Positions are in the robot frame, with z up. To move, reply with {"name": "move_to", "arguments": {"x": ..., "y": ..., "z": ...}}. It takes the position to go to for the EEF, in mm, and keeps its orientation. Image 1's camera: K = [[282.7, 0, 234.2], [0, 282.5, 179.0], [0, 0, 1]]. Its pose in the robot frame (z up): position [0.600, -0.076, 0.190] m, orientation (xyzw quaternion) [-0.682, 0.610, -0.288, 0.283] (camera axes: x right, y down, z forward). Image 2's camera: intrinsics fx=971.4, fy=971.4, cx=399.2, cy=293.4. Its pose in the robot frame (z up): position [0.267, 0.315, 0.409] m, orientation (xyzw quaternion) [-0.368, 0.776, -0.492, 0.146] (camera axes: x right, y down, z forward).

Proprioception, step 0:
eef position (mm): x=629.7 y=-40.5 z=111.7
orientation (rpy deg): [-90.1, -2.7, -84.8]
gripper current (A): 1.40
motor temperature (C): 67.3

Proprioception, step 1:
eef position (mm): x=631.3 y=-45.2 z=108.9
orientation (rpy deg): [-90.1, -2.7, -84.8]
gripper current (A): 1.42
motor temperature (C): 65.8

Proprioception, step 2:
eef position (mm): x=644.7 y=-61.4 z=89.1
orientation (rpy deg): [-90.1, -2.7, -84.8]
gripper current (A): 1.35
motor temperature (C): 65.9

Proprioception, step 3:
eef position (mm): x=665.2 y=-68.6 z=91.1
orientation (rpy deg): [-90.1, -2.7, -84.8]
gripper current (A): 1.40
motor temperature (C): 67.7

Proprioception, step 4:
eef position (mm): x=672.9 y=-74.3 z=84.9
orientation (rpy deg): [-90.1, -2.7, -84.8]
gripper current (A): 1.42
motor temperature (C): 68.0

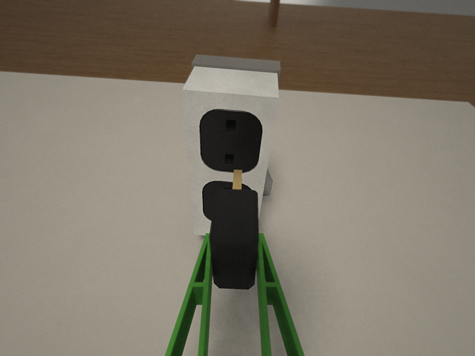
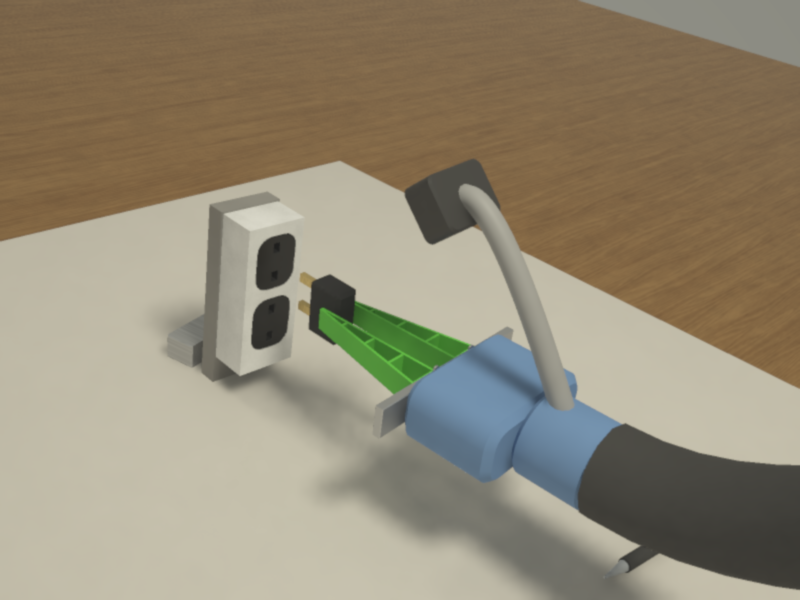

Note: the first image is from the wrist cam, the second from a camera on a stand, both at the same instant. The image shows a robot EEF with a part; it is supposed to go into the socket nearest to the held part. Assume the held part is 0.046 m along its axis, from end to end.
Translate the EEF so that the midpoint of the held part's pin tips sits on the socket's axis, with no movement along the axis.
{"name": "move_to", "arguments": {"x": 672.9, "y": -67.6, "z": 98.7}}

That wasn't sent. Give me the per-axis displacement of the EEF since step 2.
x=28.2 y=-12.9 z=-4.2

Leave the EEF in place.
{"name": "move_to", "arguments": {"x": 672.9, "y": -74.3, "z": 84.9}}
